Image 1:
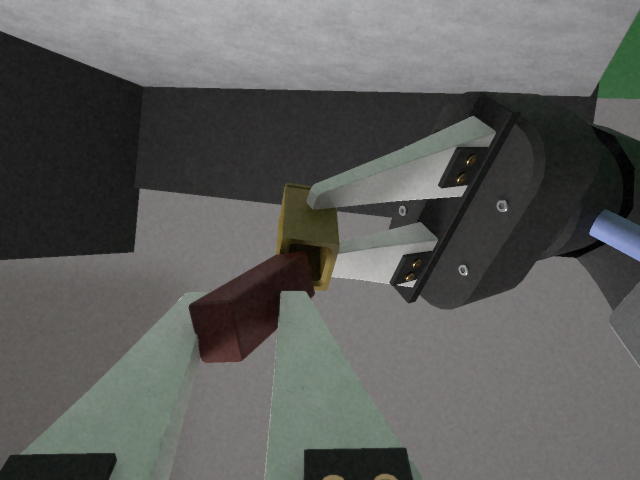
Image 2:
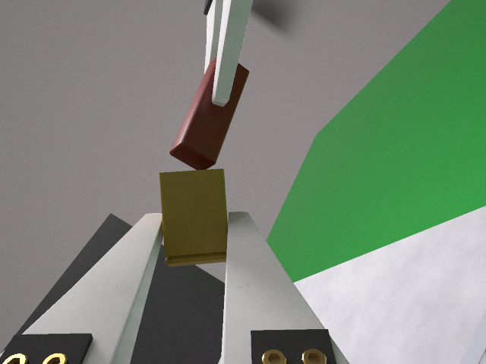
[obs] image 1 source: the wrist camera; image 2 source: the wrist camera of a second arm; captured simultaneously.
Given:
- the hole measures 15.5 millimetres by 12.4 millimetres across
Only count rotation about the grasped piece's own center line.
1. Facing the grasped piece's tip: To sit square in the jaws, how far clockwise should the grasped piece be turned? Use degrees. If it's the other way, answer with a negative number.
-11.4
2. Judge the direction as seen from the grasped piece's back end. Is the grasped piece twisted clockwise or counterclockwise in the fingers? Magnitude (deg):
11.4° counterclockwise
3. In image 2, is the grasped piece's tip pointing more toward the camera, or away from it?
Toward
